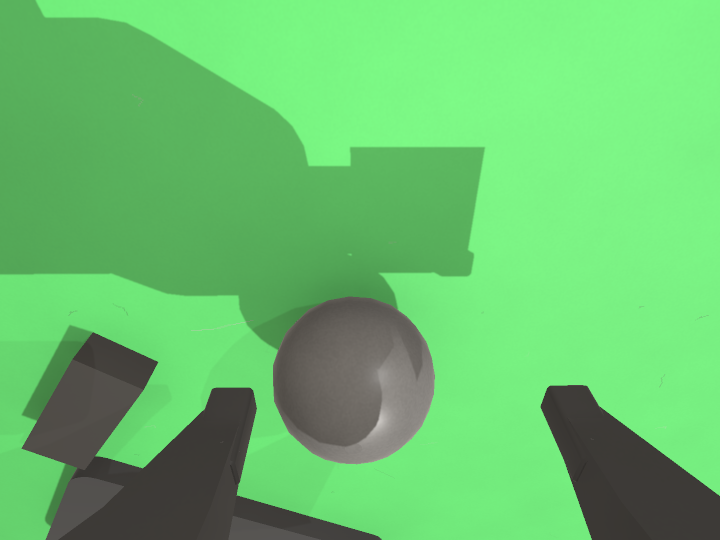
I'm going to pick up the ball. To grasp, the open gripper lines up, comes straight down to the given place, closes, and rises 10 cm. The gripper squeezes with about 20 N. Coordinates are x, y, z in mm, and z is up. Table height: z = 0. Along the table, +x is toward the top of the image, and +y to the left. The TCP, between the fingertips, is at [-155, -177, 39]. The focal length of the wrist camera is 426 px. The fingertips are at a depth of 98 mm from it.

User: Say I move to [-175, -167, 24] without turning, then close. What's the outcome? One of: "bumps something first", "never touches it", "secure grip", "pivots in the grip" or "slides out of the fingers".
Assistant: secure grip

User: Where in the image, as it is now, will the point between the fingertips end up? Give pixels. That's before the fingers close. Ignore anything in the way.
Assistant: [359, 400]

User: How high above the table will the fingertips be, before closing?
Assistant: 24 mm

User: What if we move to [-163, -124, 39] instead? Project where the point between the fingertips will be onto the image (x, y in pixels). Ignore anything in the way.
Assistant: [176, 422]

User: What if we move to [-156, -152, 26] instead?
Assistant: [300, 358]
